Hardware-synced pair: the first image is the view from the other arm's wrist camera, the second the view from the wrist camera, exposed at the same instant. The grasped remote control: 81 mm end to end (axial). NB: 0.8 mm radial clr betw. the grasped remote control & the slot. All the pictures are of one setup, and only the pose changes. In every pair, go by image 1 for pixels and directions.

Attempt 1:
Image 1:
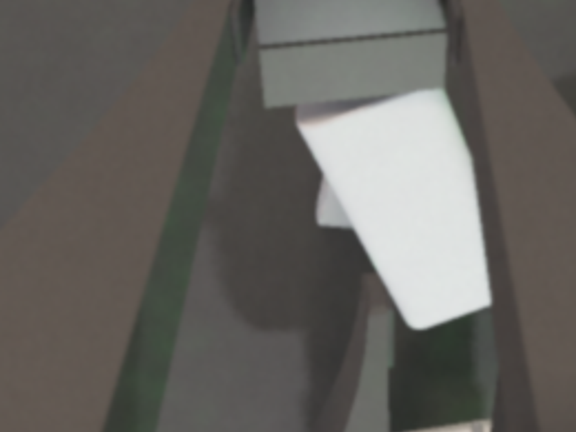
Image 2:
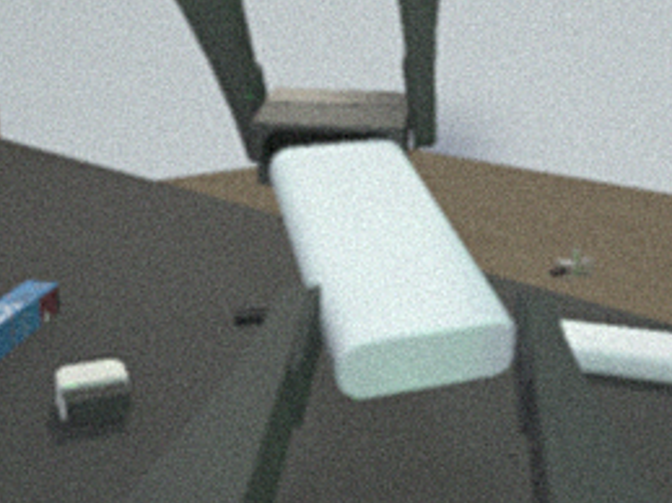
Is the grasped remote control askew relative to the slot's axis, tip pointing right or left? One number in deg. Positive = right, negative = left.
-18
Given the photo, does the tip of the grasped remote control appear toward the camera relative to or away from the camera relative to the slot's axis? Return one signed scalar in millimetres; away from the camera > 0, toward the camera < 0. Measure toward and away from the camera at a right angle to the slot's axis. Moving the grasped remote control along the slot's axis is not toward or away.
0.7

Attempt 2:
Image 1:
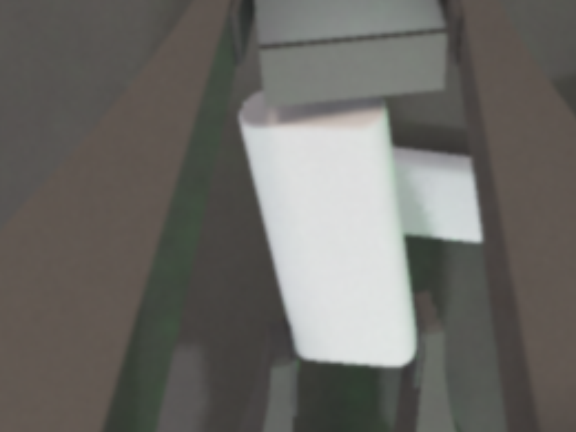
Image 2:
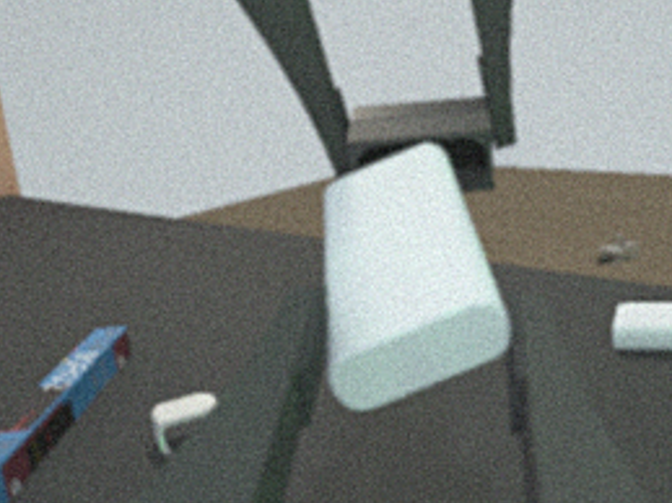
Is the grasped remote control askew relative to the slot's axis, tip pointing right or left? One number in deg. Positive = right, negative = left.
-6
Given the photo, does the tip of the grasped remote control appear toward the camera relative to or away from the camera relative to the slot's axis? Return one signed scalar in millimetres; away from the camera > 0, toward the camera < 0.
-0.4

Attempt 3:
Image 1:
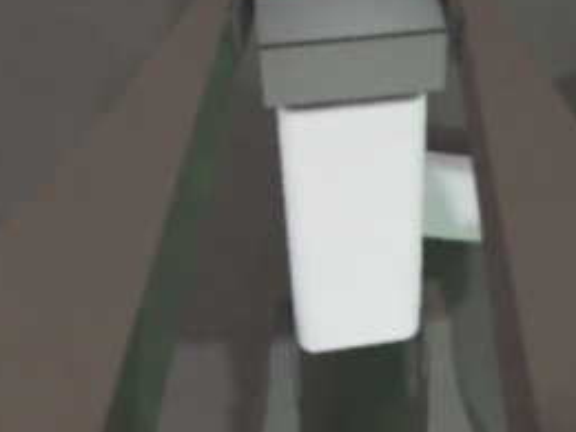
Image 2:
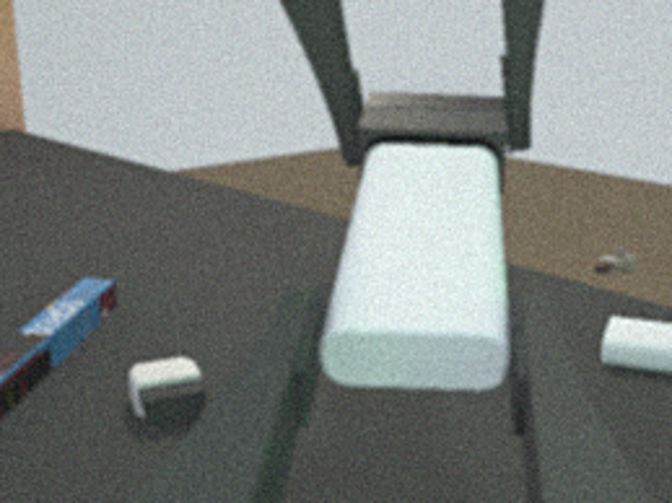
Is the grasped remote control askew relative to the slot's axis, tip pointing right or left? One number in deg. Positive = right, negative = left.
0
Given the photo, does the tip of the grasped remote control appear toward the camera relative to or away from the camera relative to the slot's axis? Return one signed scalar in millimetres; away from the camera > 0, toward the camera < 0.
0.0
